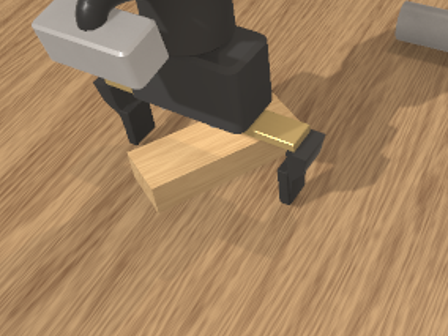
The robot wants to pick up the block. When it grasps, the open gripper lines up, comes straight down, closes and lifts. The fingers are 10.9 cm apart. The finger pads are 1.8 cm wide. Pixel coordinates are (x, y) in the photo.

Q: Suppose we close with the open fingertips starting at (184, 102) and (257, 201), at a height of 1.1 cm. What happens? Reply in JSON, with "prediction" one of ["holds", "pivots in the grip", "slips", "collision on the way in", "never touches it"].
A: {"prediction": "holds"}
